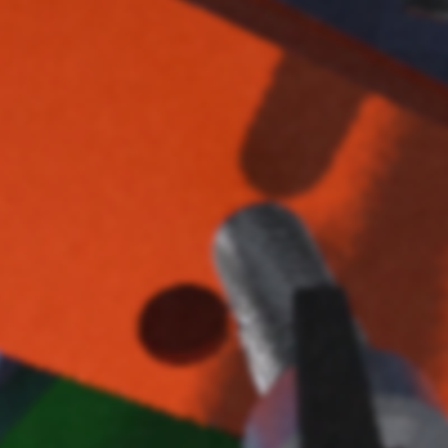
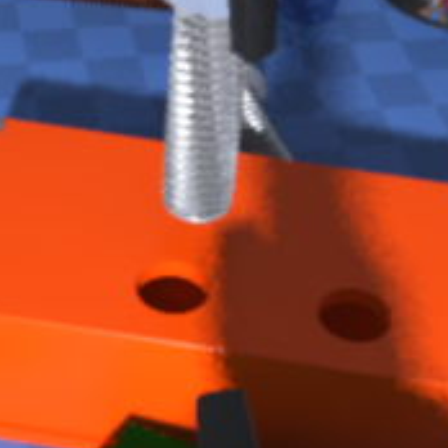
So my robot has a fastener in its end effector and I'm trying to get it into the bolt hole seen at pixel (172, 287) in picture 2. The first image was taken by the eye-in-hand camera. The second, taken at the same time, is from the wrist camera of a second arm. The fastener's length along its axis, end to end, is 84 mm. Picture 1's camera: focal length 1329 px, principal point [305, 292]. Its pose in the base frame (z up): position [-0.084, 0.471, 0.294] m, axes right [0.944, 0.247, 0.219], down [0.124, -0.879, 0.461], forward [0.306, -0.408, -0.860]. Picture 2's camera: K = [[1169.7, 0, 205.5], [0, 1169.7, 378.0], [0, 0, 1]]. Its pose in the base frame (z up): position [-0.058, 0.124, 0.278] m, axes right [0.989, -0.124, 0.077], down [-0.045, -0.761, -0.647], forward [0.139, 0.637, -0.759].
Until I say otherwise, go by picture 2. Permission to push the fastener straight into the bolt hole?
Not yet. Shift the fastener 4.5 mm to the left and 25.8 mm toward the viewer. Then guide it straight in.
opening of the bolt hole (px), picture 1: [184, 325]
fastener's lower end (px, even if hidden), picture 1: [260, 244]
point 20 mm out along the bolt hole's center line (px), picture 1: [198, 374]
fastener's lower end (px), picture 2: [196, 200]
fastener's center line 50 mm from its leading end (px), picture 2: [210, 46]
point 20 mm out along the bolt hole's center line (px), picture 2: [177, 232]
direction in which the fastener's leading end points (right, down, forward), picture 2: [-0.08, 0.65, 0.76]
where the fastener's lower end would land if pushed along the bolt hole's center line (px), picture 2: [194, 224]
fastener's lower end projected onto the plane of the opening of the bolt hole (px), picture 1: [251, 225]
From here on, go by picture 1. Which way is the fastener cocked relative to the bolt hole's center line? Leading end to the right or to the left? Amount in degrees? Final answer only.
0.0°
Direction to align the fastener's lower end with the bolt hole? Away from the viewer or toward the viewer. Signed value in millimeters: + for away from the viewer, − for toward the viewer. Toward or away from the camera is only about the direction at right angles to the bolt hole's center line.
16.8
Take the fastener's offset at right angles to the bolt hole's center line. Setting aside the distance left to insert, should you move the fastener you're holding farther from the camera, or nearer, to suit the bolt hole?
Farther
